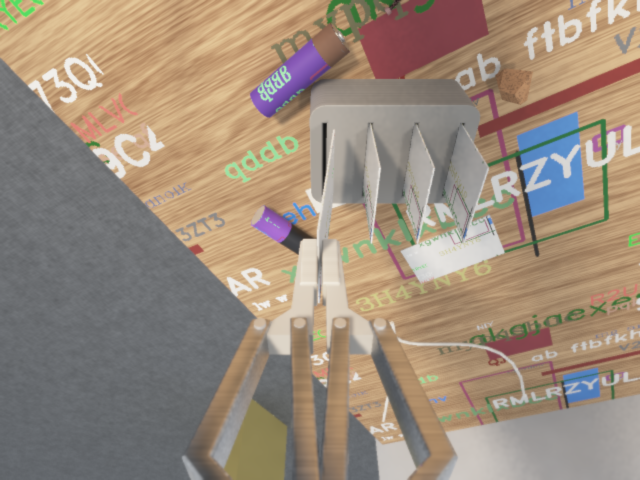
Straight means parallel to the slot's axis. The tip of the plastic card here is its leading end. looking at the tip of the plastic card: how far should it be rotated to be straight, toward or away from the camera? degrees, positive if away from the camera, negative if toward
+3.7°

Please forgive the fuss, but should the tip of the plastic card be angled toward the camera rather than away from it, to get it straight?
No

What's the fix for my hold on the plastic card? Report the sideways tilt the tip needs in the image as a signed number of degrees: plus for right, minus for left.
-6.3°

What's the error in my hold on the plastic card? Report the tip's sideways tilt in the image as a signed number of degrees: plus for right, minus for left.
6.3°

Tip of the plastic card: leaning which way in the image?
Right

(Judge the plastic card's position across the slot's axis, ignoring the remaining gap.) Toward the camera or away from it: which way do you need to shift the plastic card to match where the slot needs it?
Away

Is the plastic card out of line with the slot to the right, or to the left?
right

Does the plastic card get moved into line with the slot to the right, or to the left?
left
